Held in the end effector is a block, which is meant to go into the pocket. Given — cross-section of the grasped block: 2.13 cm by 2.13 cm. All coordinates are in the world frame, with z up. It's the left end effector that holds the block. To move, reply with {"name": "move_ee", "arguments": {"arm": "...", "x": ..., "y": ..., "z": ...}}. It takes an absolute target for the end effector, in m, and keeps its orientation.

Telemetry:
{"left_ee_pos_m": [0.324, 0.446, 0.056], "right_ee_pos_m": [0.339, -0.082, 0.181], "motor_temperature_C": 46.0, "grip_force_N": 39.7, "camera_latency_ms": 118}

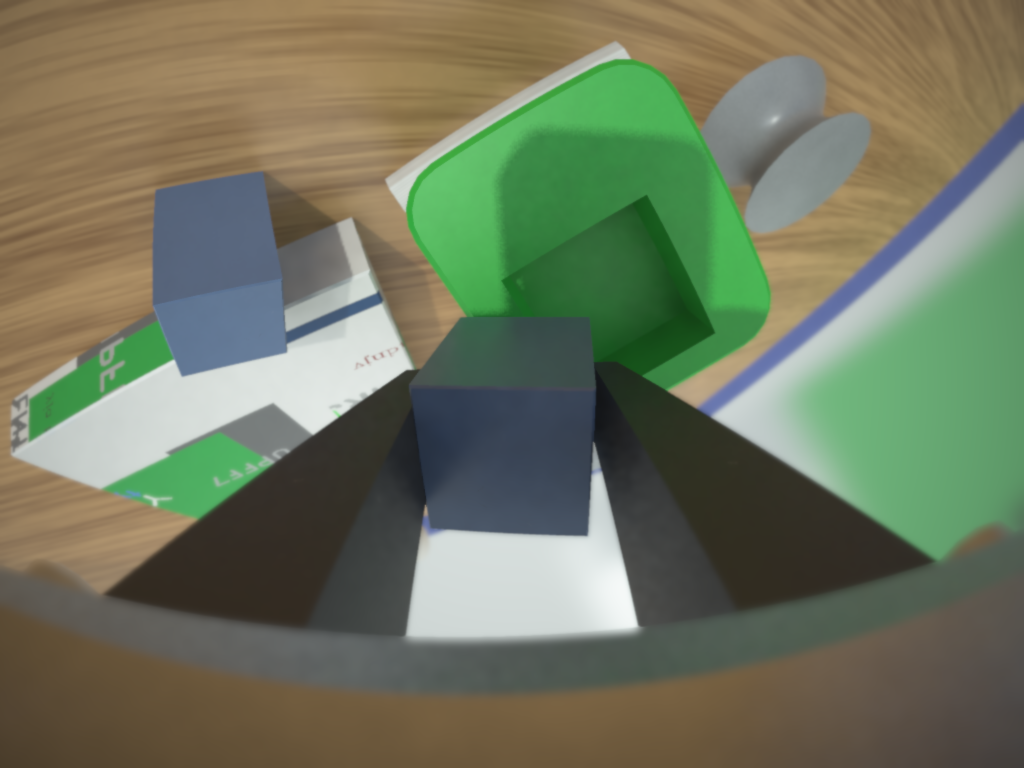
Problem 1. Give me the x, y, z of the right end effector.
[0.339, -0.082, 0.181]
